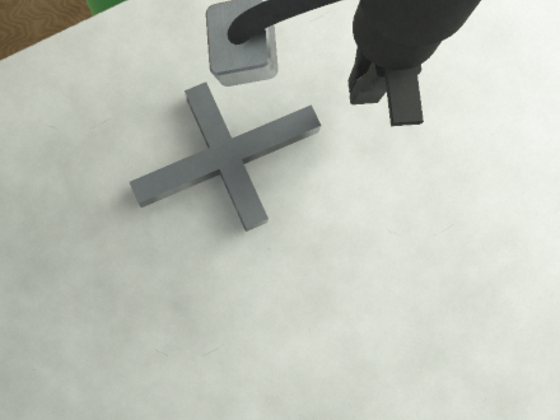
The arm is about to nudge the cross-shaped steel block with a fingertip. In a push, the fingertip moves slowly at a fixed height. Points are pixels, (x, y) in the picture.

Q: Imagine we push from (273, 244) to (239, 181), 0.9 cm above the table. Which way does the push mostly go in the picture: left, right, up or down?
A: up

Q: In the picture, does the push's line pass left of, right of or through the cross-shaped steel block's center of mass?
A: Through it

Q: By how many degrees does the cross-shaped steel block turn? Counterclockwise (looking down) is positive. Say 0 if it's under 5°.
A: 0
